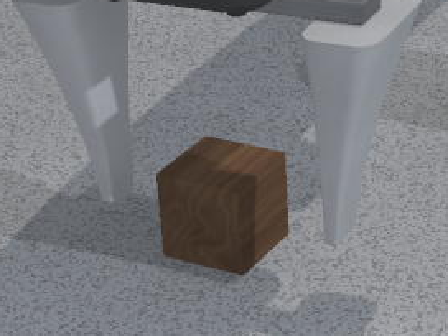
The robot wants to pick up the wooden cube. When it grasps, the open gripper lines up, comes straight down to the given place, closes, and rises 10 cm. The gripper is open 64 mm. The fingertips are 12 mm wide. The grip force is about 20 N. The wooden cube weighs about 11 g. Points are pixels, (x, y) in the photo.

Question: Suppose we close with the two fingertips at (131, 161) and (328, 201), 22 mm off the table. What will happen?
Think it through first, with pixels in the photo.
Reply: Way in: clear.
The fingers overlap it by 5 mm from their tips.
Width at the pads: 26 mm
Once gripped, the pads press on it head-on.
Weight: about 11 g
Center of mass: (224, 204), 1 mm horizontally from the middle of where it's gripped
The pads can hold that.
Answer: It's held firmly, and lifts cleanly.
